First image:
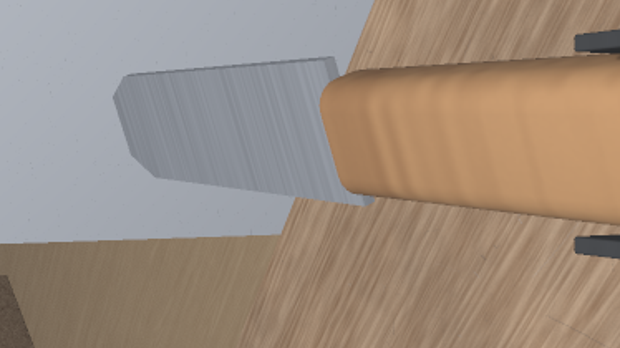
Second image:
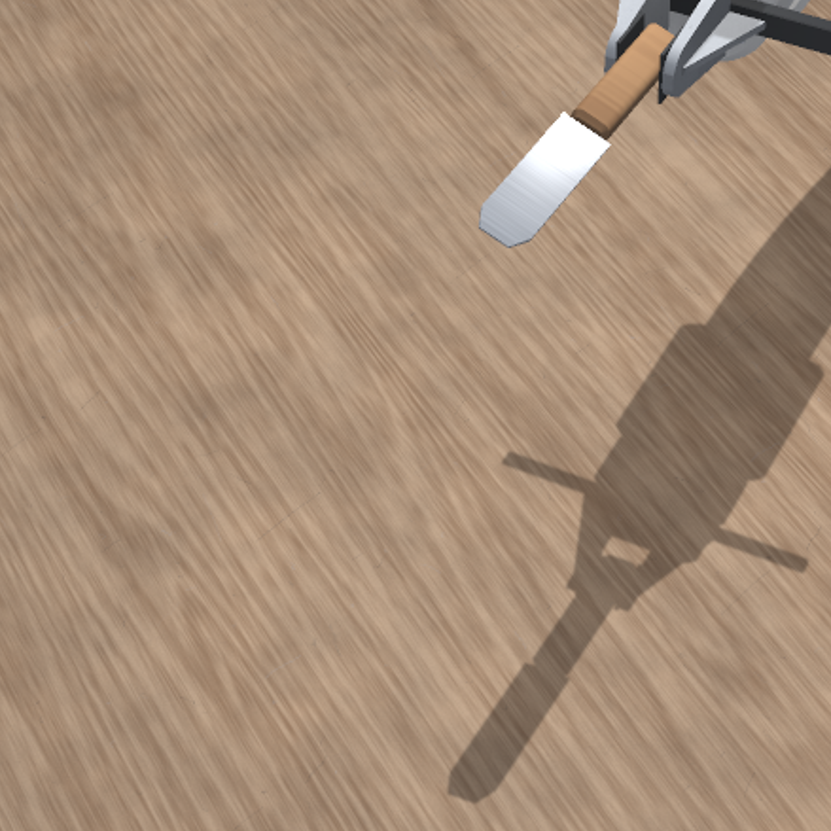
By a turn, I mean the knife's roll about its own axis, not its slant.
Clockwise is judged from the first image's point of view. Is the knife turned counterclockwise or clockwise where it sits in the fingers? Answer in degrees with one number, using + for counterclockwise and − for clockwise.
20
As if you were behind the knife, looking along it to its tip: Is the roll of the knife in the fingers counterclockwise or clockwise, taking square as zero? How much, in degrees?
counterclockwise, 20 degrees
